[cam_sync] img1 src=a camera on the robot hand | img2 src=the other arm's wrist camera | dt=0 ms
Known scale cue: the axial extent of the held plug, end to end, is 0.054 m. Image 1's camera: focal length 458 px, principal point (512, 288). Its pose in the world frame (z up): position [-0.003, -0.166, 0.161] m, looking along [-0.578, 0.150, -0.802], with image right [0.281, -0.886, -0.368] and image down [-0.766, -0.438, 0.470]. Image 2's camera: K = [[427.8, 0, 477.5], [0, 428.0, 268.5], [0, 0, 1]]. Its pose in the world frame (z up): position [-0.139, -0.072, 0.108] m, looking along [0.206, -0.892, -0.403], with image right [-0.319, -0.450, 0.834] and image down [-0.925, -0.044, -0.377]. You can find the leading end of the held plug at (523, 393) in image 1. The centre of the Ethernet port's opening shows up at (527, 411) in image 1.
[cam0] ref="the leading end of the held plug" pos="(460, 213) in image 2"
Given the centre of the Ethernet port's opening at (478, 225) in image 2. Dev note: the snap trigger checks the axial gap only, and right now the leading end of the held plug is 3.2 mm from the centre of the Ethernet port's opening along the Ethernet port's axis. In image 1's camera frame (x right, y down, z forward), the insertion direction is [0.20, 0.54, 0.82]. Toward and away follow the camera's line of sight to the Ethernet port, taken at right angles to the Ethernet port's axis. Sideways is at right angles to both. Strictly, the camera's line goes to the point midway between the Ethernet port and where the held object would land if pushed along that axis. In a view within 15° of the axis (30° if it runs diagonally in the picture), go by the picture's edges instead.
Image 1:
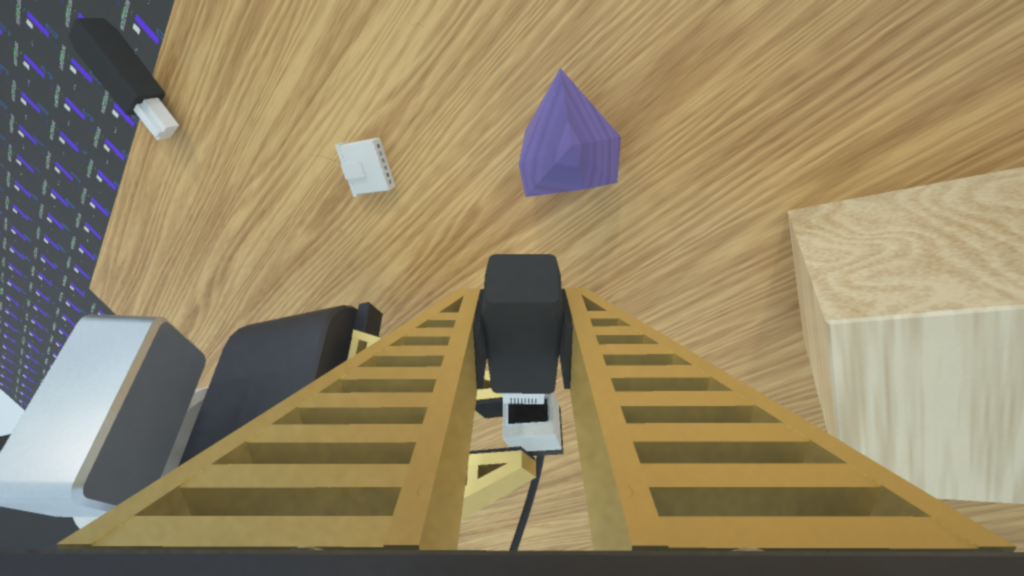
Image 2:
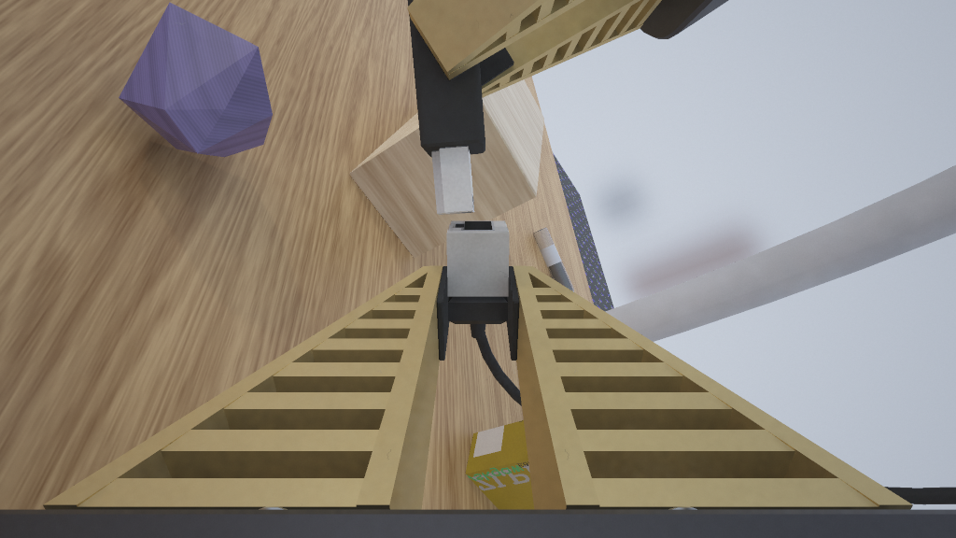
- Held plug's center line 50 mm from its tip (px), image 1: (522, 288)
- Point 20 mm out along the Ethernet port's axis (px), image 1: (514, 386)
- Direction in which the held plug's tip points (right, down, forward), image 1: [0.02, 0.62, 0.79]
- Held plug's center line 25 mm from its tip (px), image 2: (451, 108)
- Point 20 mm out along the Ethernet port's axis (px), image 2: (478, 141)
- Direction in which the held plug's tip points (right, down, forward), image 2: [0.08, 0.99, 0.11]
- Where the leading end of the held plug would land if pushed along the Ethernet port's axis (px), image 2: (460, 226)
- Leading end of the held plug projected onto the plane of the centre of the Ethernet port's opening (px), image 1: (525, 397)
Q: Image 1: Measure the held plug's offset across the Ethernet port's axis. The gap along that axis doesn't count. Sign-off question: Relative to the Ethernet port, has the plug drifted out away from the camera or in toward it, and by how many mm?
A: Out away from the camera, 4 mm
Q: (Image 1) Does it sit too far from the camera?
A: Yes.
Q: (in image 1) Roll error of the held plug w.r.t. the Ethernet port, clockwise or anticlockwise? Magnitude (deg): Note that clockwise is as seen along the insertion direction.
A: Clockwise, 1°
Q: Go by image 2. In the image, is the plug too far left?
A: Yes
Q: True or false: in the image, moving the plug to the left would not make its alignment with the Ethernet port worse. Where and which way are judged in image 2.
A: False
